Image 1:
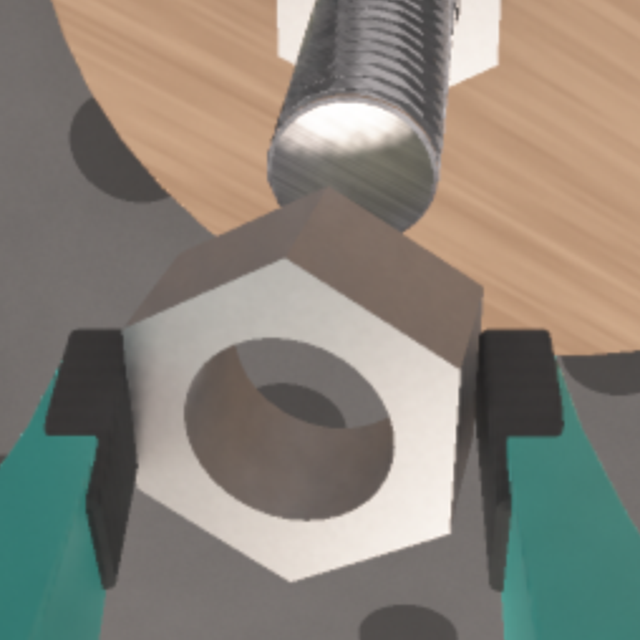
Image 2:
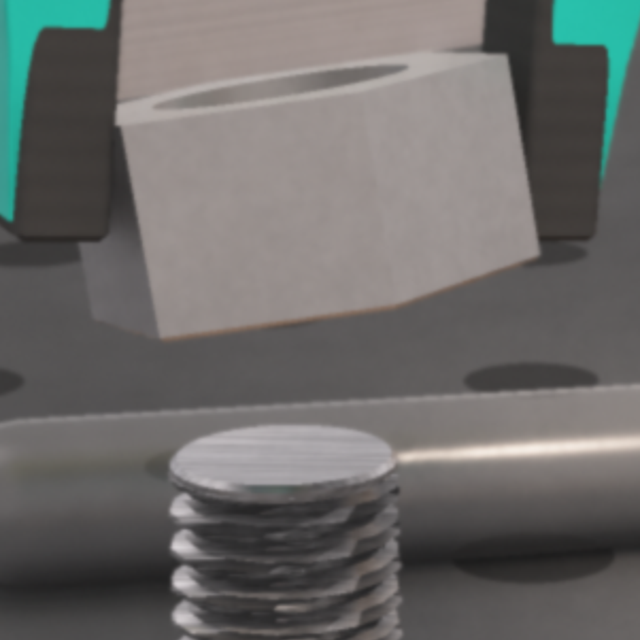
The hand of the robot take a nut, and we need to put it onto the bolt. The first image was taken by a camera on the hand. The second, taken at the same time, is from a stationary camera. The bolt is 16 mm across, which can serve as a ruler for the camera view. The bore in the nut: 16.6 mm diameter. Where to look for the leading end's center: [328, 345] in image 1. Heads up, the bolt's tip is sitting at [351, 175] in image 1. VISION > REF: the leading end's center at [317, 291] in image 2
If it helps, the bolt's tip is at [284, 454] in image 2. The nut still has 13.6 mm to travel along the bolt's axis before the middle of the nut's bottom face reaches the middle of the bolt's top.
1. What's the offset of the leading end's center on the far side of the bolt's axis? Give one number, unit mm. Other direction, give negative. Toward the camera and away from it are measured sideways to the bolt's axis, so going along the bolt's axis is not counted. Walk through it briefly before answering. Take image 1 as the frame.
Image 1: leading end at [328, 345], bolt at [351, 175]
Image 2: leading end at [317, 291], bolt at [284, 454]
Let g be the gap along the axis, d the offset away from image 1's camera, and s the offset to the right in image 1
s ≈ 0.9 mm
In image 1 it looks 14.5 mm out along the axis: 0.52 g + 0.85 d - 0.01 s = 14.5
In image 2 it looks 10.6 mm out along the axis: 0.96 g - 0.28 d + 0.05 s = 10.6
Solving: g = 13.6 mm, d = 8.8 mm
=> 8.8
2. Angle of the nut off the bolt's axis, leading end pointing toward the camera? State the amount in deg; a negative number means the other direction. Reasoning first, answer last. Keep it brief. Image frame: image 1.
Leading end at [328, 345]
10 mm back along its center line: [299, 408]
If it were straight, that would be at [313, 424]
The difference has a component of 11.7 px toward the camera
At about 9.44 px/mm, that's 11.7 / 9.44 = 1.2 mm
Its tail end leans asin(1.2 / 10) = 7° that way, so its leading end points away from the camera
=> -7
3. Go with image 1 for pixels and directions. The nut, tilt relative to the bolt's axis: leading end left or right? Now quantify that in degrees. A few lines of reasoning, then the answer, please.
Leading end at [328, 345]
10 mm back along its center line: [299, 408]
If it were straight, that would be at [313, 424]
The difference has a component of 17.1 px left
At about 12.74 px/mm, that's 17.1 / 12.74 = 1.3 mm
Its tail end leans asin(1.3 / 10) = 7° that way, so its leading end points right
=> 7 deg right
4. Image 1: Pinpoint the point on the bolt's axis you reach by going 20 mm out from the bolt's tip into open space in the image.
[324, 309]
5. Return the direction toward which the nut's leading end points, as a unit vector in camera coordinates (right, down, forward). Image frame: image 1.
[0.20, -0.51, 0.84]
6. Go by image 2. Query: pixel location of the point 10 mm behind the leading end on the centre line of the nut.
[290, 141]
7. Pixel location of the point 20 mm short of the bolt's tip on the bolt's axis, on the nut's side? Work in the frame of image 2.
[279, 169]
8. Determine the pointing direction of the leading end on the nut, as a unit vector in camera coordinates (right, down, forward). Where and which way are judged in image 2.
[0.14, 0.98, 0.15]
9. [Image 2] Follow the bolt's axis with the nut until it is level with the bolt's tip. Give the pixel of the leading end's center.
[320, 489]
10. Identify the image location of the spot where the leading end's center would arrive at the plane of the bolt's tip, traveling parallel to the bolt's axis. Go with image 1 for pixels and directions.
[345, 255]
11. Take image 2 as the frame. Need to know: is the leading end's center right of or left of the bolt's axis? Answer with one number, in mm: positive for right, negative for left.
2.3
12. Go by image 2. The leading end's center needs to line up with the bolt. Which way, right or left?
left
